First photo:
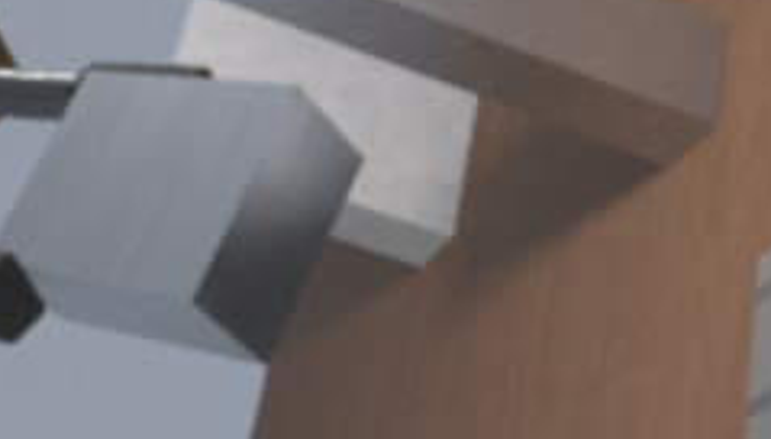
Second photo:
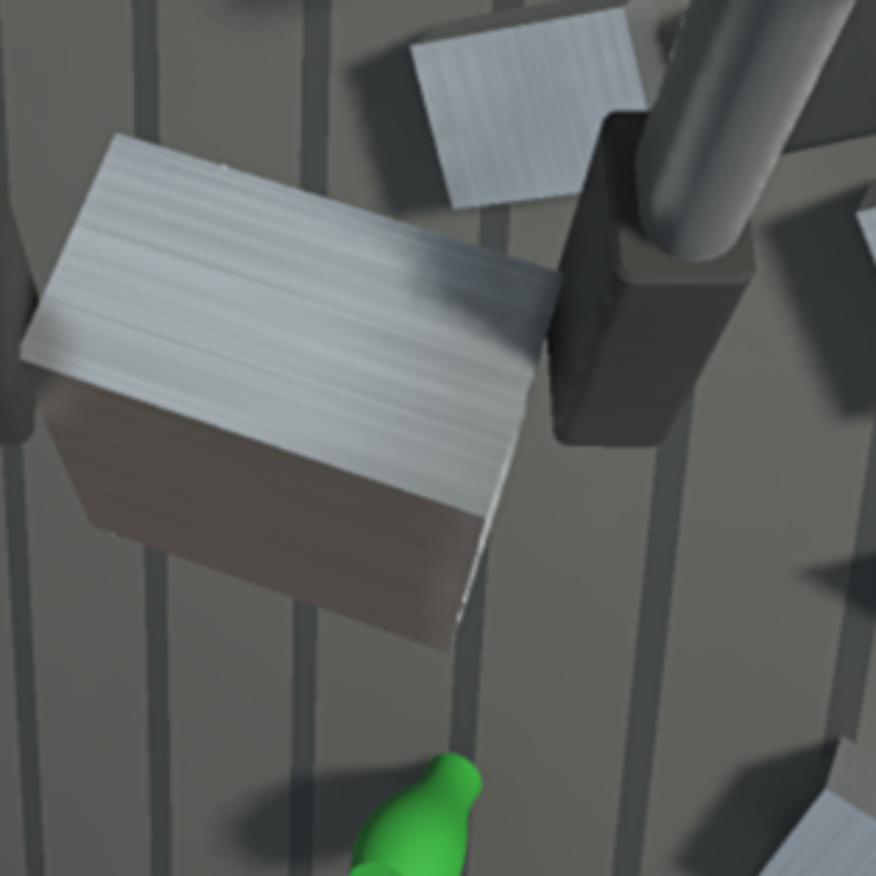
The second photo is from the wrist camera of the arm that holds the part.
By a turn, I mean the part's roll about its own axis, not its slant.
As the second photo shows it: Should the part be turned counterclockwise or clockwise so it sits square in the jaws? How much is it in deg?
19.7° counterclockwise
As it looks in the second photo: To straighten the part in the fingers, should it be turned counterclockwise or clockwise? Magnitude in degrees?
19.7° counterclockwise
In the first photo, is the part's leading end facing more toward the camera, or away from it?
Toward
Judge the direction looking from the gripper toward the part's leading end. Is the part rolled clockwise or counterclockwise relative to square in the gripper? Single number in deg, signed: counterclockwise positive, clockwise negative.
-19.7
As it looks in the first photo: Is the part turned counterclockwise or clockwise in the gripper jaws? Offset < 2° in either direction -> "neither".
Counterclockwise
